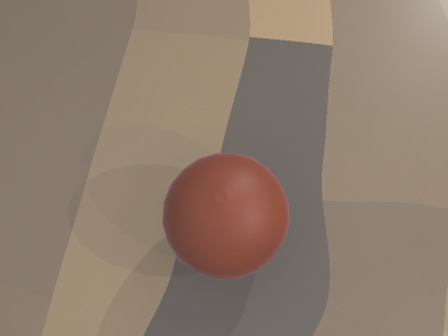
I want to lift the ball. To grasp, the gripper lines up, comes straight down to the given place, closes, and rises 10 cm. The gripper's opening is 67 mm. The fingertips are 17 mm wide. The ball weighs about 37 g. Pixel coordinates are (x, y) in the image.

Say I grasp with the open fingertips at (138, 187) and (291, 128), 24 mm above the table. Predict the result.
A finger catches its edge, and pushes it aside.
